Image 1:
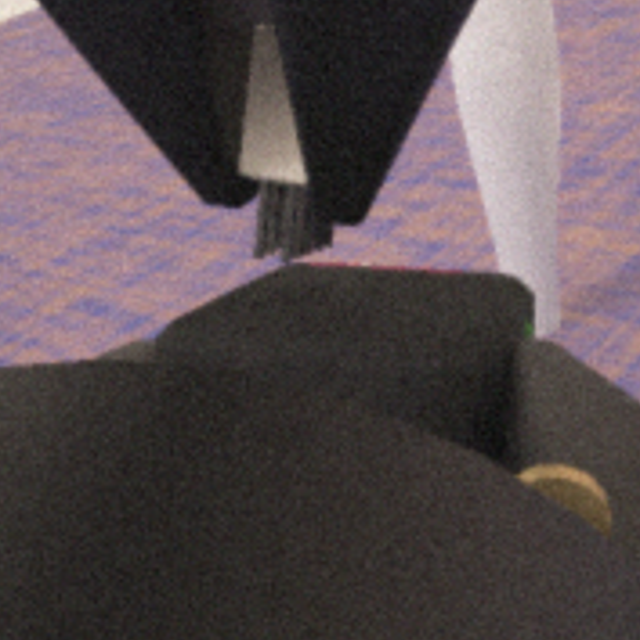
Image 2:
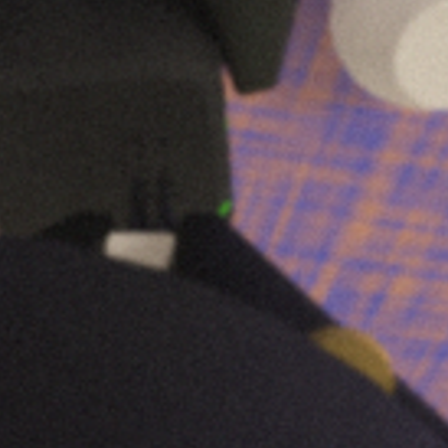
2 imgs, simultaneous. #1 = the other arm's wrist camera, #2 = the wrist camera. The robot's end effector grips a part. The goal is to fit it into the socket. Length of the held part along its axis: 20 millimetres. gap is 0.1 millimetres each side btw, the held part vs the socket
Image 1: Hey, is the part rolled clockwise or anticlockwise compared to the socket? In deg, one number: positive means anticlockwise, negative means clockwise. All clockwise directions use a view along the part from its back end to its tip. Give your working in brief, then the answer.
Across its tip, its midline runs from [277, 249] to [311, 254]
Matched to the socket, that would run from [277, 249] to [311, 254]
So it's rolled about 0°
So: 0
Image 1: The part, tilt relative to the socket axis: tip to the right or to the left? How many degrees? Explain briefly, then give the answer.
Tip at [294, 252]
10 mm back along its center line: [305, 141]
If it were straight, that would be at [293, 141]
The difference has a component of 12.3 px to the right
At about 11.29 px/mm, that's 12.3 / 11.29 = 1.1 mm
Its back end leans asin(1.1 / 10) = 6° that way, so its tip points to the left
So: Left, 6°
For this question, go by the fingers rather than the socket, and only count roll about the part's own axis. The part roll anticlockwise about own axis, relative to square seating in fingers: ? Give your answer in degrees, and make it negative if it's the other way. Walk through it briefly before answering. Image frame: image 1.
Across its tip, its midline runs from [277, 249] to [311, 254]
Square in the fingers, that would run from [277, 249] to [311, 254]
So it's rolled about 0°
So: 0
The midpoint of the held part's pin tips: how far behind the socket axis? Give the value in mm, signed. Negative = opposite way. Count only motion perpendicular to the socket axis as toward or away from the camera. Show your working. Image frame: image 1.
Image 1: tip at [294, 252], socket at [294, 294]
Image 2: tip at [155, 203], socket at [154, 171]
Let g be the gap along the axis, d the offset away from image 1's camera, and s the offset to the right in image 1
s ≈ 0.0 mm
In image 1 it looks 3.8 mm out along the axis: 0.98 g + 0.22 d = 3.8
In image 2 it looks 0.0 mm across the axis (right is positive): 0.47 d - 0.88 s = 0.0
Solving: g = 3.9 mm, d = 0.0 mm
So: 0.0
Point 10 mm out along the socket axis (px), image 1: [293, 185]
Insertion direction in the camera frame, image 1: [-0.02, 0.97, 0.23]
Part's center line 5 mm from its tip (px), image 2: [152, 247]
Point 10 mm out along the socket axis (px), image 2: [157, 255]
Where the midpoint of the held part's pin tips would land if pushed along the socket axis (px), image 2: [154, 171]
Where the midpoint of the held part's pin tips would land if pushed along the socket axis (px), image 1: [295, 294]
